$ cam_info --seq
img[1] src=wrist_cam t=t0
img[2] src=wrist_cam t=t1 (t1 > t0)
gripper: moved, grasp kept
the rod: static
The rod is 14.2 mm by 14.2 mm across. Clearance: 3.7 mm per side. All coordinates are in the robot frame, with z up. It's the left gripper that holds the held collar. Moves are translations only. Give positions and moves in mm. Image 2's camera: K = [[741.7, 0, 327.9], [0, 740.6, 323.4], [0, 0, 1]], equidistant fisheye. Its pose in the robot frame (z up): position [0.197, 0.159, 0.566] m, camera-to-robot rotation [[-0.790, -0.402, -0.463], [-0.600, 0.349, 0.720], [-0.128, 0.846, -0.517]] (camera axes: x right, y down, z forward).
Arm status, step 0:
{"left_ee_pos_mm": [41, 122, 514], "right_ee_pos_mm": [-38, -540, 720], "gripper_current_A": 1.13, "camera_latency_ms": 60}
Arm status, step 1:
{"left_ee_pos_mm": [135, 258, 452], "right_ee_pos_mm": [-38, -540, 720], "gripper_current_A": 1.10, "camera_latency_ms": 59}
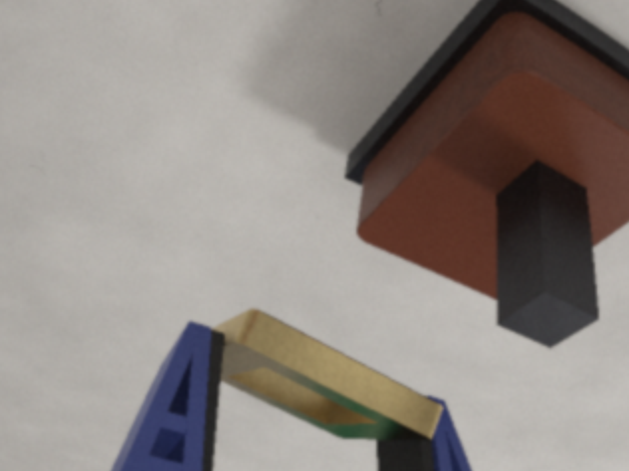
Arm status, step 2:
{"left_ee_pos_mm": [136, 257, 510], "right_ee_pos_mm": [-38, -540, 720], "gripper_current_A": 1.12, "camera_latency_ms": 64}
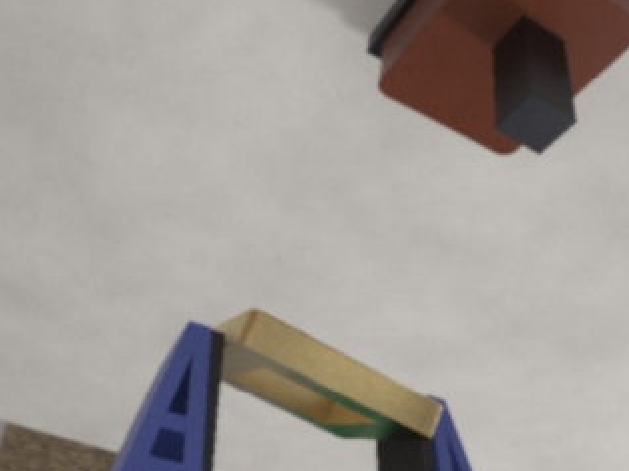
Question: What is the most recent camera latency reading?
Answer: 64 ms
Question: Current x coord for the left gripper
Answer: 136 mm
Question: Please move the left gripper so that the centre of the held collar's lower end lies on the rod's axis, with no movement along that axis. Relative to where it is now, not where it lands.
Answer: [-37, -23, 0]
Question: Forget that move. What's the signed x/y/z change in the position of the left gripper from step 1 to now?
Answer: [1, -1, 58]
